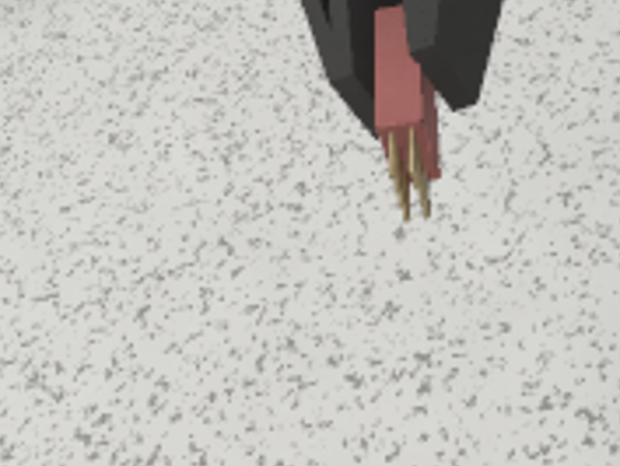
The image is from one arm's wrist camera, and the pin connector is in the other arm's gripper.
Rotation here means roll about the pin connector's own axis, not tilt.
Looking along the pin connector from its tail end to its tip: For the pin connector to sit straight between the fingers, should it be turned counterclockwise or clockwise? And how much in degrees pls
clockwise, 14.1°
